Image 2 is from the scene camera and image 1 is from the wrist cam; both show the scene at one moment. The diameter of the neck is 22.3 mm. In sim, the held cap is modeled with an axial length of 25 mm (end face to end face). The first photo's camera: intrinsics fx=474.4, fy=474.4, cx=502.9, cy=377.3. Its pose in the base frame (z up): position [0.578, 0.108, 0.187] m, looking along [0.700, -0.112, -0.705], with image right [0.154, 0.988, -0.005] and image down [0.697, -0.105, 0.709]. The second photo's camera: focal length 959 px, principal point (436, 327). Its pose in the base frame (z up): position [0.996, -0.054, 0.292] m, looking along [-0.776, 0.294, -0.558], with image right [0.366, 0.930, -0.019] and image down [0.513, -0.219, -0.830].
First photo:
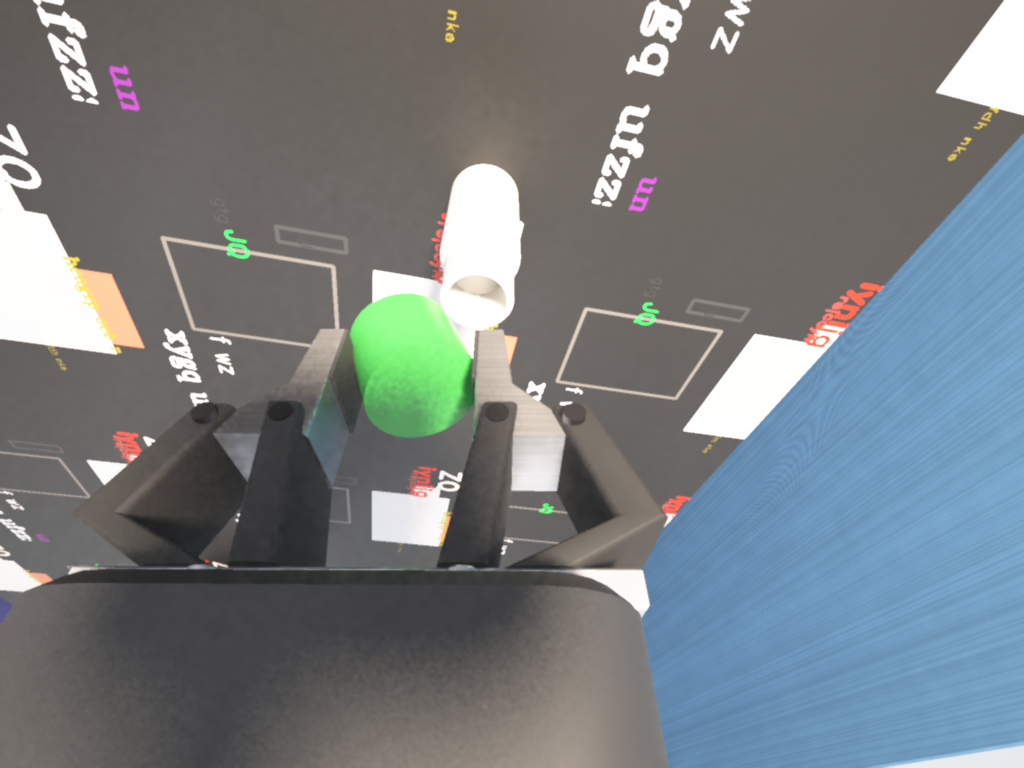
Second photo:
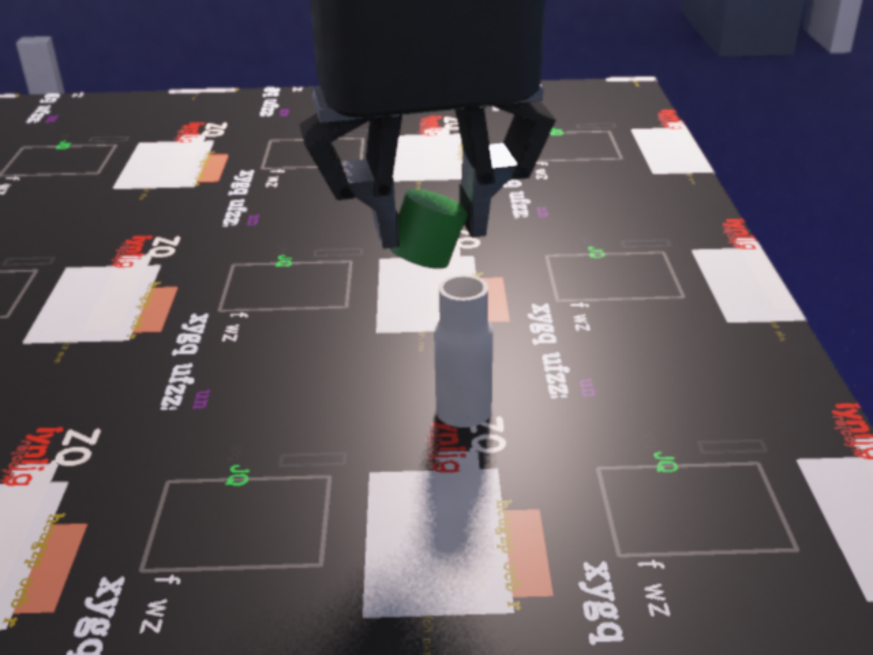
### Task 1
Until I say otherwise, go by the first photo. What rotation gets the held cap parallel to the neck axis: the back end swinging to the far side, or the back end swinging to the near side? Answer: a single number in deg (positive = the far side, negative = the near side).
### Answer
11
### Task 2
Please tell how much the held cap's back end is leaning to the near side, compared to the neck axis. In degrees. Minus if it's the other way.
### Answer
11
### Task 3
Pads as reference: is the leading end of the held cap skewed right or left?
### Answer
Left
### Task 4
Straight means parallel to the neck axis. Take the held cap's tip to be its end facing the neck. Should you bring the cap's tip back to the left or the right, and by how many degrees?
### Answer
The right, 20°
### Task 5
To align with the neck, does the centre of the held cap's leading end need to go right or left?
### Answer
Right
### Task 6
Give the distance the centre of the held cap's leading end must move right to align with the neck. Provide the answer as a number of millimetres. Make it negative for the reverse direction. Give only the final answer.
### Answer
19.4
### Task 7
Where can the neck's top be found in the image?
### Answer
(477, 300)
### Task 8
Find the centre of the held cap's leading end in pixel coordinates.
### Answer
(402, 338)
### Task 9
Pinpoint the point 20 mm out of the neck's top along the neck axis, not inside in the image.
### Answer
(473, 343)
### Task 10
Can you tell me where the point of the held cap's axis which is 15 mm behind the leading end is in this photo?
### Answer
(414, 369)
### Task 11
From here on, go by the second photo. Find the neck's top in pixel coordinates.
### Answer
(463, 287)
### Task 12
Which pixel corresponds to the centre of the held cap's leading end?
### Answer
(418, 255)
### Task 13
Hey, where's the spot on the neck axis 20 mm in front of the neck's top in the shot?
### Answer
(463, 247)
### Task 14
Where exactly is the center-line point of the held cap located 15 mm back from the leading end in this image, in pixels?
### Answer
(429, 223)
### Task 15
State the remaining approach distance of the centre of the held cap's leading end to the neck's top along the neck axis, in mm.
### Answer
18.6 mm
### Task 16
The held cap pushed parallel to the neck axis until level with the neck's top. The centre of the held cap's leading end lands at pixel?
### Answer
(419, 292)
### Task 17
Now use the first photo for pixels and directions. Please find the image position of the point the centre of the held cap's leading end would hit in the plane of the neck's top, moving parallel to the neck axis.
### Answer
(411, 298)
